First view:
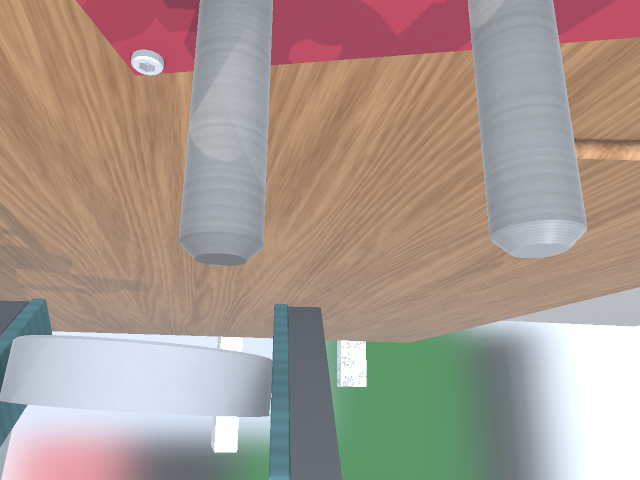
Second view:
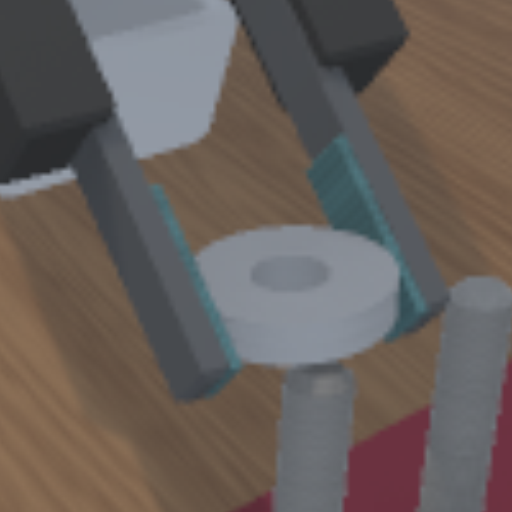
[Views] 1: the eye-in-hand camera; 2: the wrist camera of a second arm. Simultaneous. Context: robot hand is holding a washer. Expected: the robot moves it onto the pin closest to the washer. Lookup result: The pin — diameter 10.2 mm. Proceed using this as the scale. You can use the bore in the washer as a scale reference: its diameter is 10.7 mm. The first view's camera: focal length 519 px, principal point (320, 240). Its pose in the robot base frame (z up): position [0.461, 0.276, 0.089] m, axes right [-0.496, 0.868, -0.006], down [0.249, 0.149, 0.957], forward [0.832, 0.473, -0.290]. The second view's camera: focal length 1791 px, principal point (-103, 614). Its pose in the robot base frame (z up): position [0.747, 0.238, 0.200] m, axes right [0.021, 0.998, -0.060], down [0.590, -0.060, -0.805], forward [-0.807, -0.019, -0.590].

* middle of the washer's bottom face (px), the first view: (152, 351)
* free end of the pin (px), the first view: (220, 260)
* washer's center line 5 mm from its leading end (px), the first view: (145, 395)
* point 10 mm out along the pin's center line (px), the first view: (215, 343)
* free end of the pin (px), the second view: (320, 366)
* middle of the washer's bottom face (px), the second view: (289, 314)
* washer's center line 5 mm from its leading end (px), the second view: (290, 281)
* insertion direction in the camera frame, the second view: [0.06, 0.81, 0.59]
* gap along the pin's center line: 11 mm
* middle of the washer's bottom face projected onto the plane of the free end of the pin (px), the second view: (284, 383)
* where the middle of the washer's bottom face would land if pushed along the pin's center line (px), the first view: (161, 261)
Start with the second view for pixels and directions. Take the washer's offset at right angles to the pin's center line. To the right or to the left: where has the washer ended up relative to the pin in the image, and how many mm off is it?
To the left, 5 mm
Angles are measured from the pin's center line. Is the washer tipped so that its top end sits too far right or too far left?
left
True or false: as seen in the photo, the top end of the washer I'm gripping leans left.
True
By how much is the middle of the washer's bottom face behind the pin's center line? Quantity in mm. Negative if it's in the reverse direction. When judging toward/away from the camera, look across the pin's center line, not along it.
-6
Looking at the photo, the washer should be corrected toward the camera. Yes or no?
No
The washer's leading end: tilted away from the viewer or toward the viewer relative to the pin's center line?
away
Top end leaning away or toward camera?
toward
